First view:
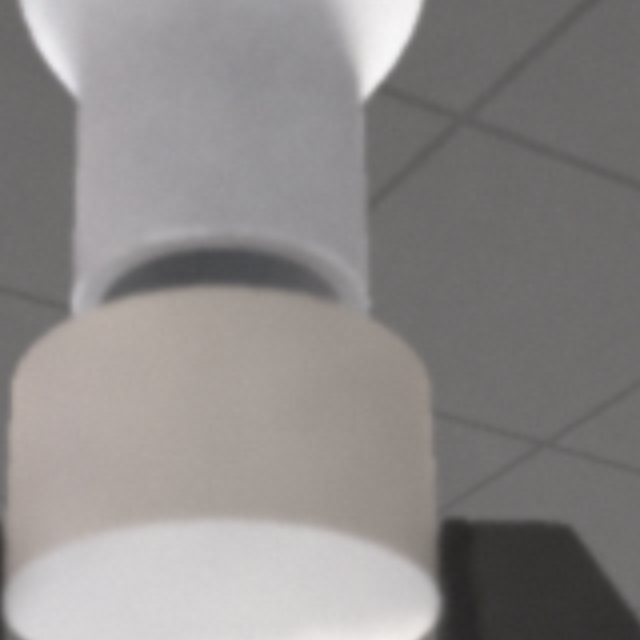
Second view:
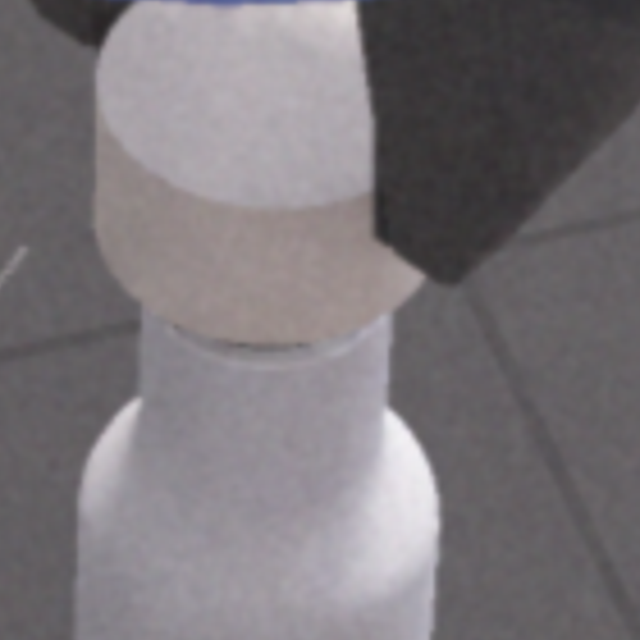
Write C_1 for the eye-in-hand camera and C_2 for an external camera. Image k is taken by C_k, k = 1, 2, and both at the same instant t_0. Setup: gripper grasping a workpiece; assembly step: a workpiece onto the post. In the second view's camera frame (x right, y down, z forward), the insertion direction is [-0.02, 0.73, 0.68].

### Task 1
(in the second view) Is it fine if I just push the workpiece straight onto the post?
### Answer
Yes. It's lined up and straight, so push it straight on.

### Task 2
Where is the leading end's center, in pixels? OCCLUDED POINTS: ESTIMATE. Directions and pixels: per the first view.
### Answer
[220, 396]

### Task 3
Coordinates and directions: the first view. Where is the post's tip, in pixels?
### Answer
[220, 315]

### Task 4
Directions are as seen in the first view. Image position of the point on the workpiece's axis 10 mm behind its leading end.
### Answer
[220, 550]

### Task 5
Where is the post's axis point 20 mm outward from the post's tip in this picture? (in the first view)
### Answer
[220, 623]

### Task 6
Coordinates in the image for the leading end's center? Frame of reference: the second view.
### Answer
[268, 221]

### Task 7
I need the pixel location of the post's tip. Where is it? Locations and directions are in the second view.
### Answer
[267, 274]

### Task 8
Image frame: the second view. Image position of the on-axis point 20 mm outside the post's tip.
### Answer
[276, 74]

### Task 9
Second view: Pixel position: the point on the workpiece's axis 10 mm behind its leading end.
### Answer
[272, 120]

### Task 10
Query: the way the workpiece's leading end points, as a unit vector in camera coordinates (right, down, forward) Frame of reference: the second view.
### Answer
[-0.02, 0.73, 0.68]

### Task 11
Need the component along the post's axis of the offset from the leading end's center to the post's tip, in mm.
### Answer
5.6

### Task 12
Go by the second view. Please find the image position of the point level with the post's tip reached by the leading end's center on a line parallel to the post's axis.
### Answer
[265, 275]

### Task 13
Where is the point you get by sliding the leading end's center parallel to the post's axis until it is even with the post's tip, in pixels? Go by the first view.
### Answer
[220, 314]

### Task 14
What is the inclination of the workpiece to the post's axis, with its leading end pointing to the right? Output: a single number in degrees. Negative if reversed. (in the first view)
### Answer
0
